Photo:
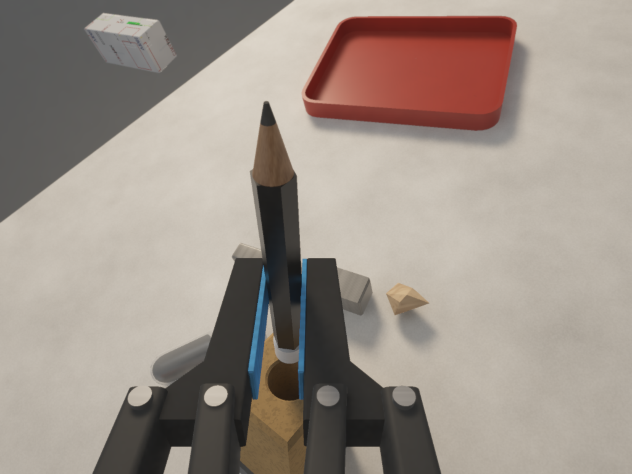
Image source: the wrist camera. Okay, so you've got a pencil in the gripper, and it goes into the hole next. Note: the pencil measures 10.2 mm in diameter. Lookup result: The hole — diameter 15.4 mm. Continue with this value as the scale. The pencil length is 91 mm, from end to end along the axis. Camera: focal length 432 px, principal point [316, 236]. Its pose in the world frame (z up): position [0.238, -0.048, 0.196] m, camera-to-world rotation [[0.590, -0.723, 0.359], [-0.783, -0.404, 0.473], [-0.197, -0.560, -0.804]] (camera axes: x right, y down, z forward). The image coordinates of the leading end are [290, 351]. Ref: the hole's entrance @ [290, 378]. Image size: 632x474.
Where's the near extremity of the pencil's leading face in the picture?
[291, 362]
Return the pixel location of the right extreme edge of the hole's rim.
[313, 375]
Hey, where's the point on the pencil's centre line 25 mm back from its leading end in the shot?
[286, 308]
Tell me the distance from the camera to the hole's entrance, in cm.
15.3 cm
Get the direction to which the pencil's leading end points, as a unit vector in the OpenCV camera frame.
[0.01, 0.69, 0.72]
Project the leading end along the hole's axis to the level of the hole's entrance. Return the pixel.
[291, 362]
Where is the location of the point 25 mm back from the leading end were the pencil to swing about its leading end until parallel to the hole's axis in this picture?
[287, 301]
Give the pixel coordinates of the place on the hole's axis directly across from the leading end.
[289, 366]
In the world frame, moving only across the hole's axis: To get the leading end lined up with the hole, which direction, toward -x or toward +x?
-x
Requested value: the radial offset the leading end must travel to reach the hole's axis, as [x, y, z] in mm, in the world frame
[-4.6, -3.8, 1.5]
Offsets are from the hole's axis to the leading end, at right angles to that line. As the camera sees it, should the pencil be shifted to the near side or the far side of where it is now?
the near side
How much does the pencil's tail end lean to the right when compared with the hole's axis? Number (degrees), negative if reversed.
-1
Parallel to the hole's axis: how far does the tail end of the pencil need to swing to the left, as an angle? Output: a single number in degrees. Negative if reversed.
-1
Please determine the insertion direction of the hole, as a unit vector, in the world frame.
[-0.31, 0.00, -0.95]
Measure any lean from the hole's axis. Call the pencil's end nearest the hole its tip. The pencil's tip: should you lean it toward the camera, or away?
toward
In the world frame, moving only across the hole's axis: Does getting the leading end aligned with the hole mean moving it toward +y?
no
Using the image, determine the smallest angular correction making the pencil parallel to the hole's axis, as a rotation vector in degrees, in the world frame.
[-3, 5, 1]
